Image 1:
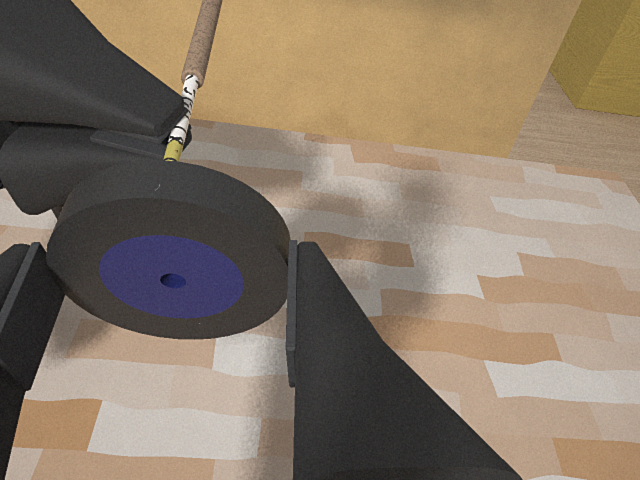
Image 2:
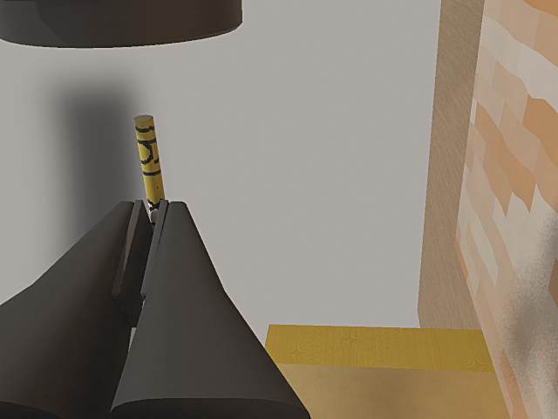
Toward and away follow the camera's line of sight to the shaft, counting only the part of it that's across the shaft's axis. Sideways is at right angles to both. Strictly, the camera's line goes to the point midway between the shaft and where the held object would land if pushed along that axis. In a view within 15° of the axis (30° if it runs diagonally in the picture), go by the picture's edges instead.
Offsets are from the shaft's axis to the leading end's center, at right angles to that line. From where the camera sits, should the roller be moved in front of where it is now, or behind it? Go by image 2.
in front
